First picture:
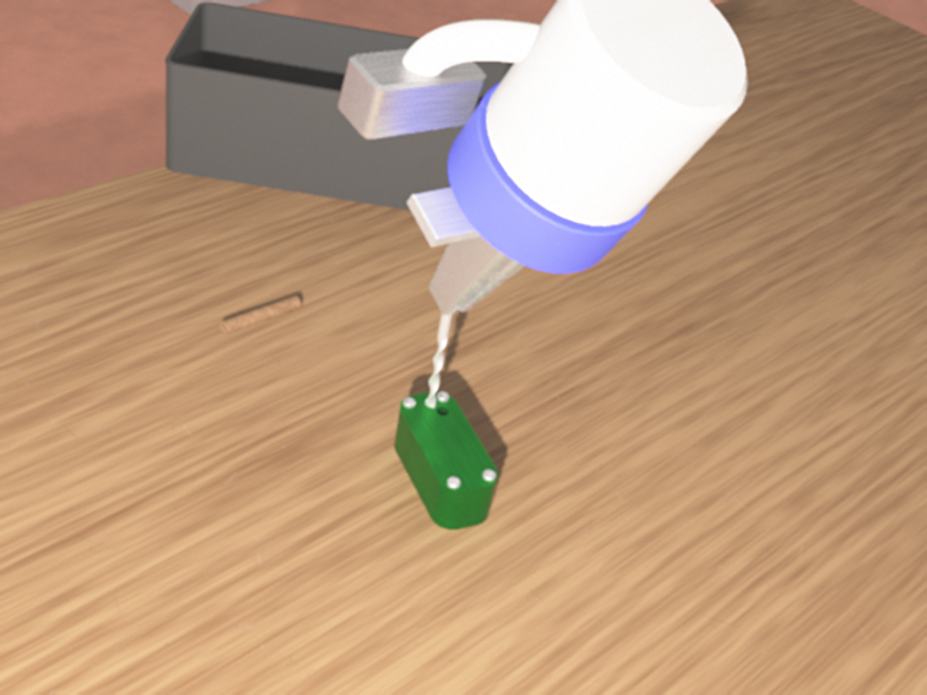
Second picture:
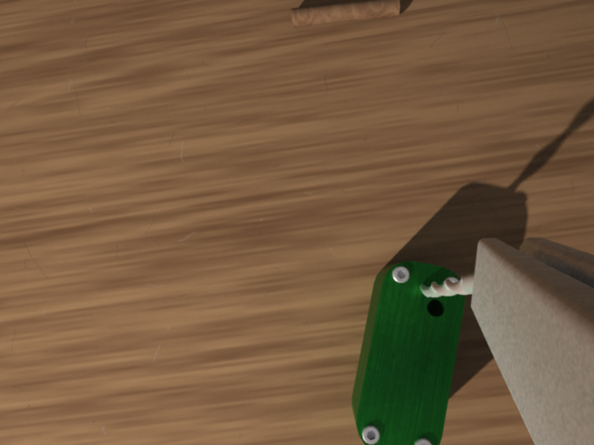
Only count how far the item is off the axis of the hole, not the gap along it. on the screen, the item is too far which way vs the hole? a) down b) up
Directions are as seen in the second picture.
b
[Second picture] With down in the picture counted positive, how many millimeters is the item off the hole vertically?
-5.8 mm
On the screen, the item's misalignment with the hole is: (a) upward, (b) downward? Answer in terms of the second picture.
(a) upward
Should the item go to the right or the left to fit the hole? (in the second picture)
It should go to the right.
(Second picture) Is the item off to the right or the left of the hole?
It's off to the left.
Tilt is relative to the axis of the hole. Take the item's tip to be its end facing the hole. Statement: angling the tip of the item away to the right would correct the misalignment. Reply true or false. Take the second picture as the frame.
true
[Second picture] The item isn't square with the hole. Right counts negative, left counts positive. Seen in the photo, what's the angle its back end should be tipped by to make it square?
4°
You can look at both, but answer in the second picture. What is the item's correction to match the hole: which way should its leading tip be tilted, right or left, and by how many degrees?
Right, 4 degrees
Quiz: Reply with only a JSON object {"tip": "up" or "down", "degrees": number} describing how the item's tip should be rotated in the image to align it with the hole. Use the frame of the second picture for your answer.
{"tip": "up", "degrees": 4}
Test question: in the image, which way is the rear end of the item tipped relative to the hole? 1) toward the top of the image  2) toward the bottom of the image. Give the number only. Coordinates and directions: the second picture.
1
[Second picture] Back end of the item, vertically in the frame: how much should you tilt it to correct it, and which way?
4°, down
